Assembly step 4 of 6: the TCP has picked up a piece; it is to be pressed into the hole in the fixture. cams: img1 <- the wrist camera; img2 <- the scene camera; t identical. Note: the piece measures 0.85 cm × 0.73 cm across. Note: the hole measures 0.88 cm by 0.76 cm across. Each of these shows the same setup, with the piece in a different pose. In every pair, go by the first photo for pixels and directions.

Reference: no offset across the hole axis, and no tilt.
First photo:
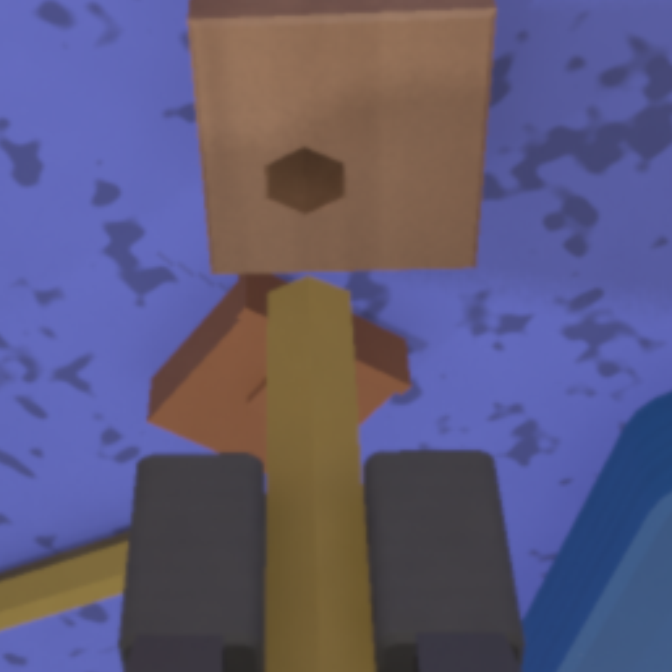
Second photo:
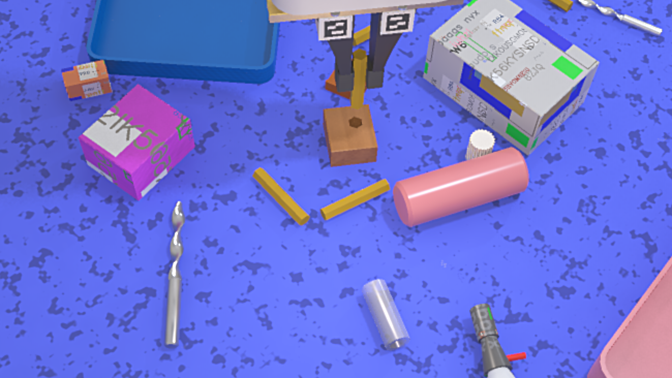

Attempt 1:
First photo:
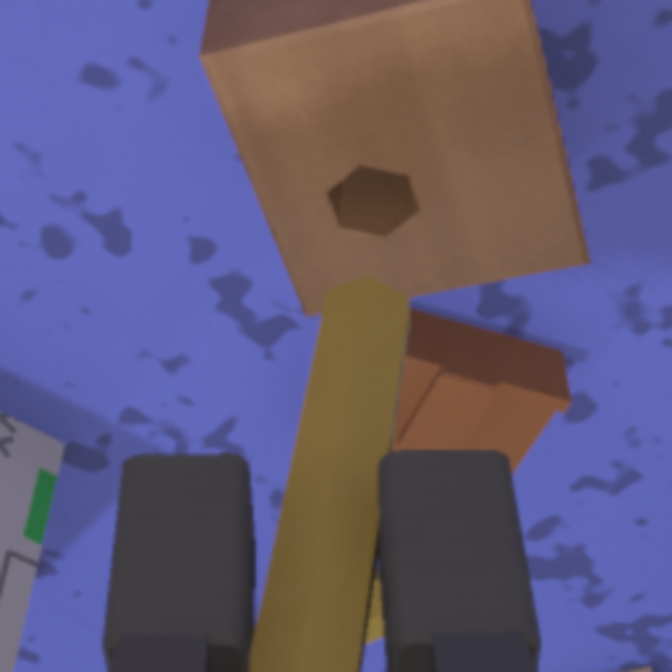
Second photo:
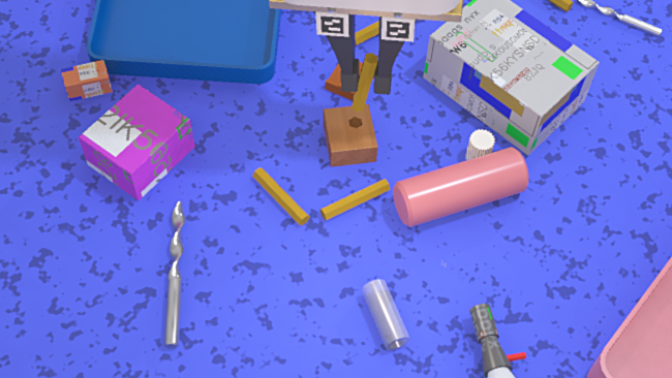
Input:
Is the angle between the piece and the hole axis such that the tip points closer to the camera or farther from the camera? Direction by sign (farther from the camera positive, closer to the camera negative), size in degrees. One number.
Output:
-1

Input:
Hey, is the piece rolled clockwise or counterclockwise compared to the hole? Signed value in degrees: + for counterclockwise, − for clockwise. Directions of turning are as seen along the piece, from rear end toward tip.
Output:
-15

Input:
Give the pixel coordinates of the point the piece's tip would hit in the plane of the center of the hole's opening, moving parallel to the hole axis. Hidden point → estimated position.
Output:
x=367, y=242

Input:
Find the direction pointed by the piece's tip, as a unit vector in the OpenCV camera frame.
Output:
[0.21, -0.61, 0.76]

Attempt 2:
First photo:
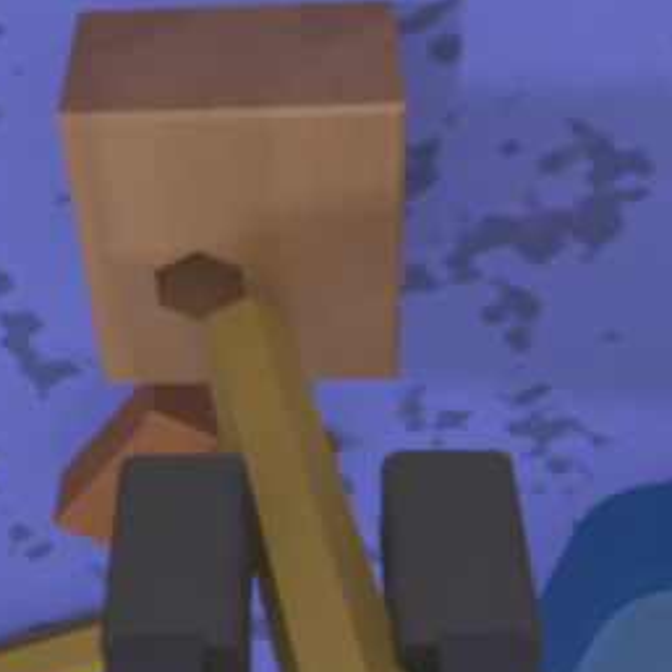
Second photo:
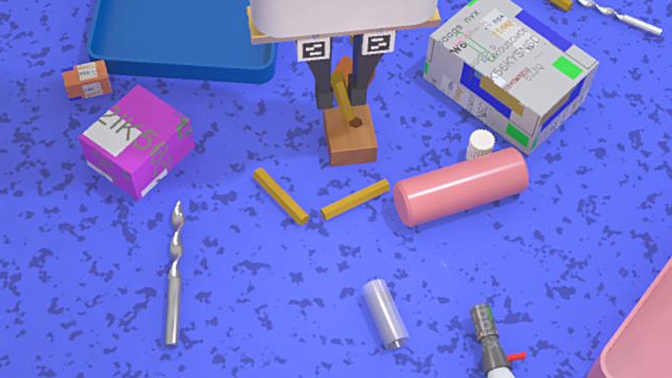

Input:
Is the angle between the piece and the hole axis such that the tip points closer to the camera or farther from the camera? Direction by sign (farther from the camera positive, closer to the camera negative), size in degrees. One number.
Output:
+7

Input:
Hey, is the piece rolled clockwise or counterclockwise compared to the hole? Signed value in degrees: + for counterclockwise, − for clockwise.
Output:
-13

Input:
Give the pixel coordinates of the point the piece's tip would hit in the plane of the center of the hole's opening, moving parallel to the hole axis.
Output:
x=244, y=325

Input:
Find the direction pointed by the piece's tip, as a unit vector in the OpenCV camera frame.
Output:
[-0.16, -0.51, 0.84]

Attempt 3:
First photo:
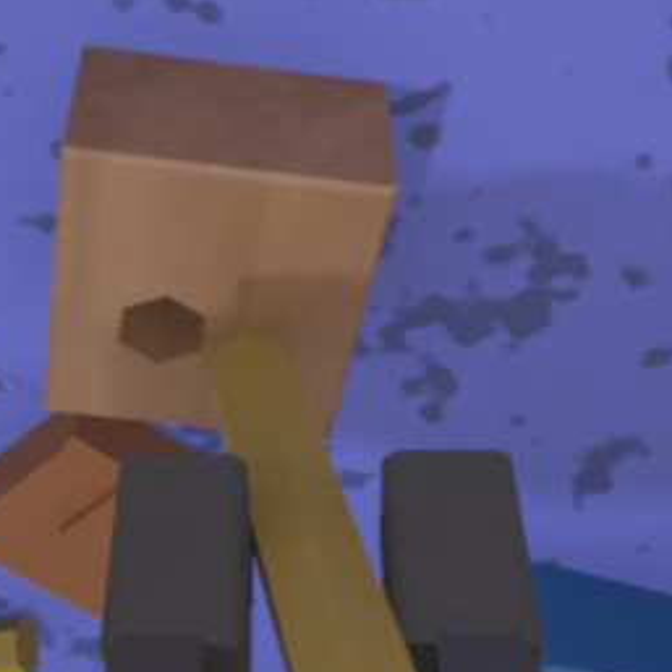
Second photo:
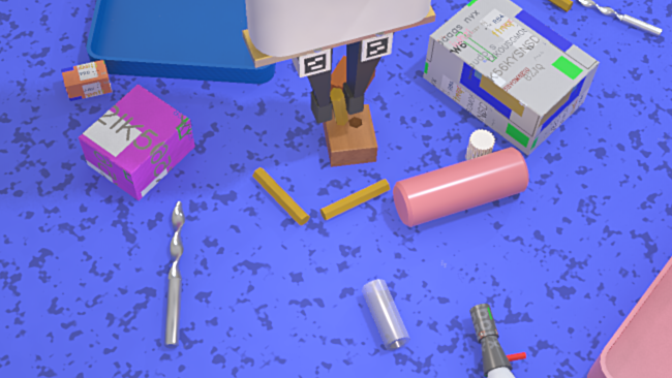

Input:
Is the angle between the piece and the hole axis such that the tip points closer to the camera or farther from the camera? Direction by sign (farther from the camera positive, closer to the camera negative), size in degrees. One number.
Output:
+17

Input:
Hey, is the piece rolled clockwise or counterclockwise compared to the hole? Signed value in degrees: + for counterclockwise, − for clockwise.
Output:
+13

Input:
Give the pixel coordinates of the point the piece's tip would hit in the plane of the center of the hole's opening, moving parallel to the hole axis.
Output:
x=247, y=358

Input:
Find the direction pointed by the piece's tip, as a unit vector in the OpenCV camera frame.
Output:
[-0.15, -0.35, 0.93]

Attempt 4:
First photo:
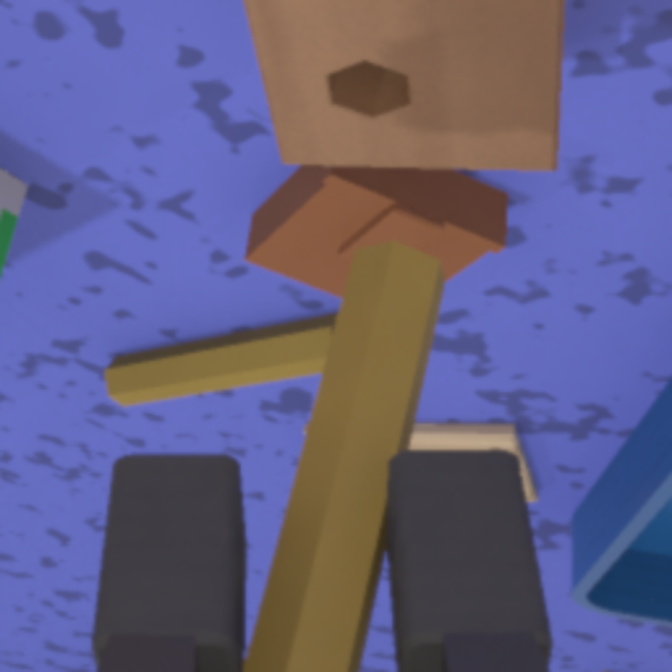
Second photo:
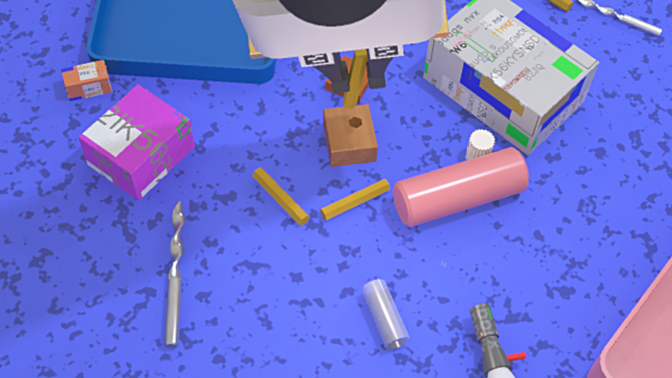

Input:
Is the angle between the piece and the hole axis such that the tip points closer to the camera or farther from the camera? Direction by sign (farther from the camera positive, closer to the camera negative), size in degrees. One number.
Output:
-1

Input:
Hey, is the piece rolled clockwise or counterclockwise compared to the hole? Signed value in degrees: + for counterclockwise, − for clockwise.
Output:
+3

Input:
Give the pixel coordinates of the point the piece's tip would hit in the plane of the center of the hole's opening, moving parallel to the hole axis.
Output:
x=417, y=86

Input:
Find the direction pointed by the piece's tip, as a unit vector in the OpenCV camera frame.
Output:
[0.28, -0.80, 0.53]
